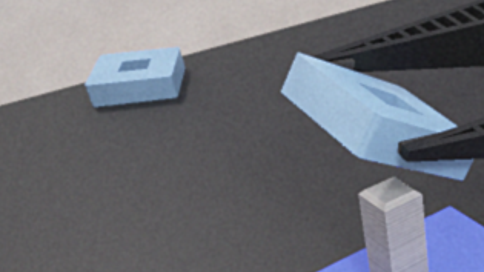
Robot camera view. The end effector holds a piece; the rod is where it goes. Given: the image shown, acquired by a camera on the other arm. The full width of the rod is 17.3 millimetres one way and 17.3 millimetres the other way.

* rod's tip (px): [389, 189]
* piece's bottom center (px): [373, 137]
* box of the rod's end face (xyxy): [365, 176, 414, 203]
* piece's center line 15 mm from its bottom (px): [391, 99]
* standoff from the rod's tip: 24.1 mm
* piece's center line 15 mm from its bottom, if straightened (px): [369, 98]
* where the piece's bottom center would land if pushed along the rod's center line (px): [380, 193]
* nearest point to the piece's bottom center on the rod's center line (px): [383, 133]
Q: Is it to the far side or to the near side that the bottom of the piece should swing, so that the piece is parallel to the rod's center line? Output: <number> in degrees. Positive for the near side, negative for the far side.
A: -13
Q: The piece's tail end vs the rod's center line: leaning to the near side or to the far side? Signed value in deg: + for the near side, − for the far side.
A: -13
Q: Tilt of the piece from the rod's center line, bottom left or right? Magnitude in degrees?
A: left, 31 degrees
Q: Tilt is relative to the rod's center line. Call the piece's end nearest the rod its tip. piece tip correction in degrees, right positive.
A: 31
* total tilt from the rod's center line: 33 degrees
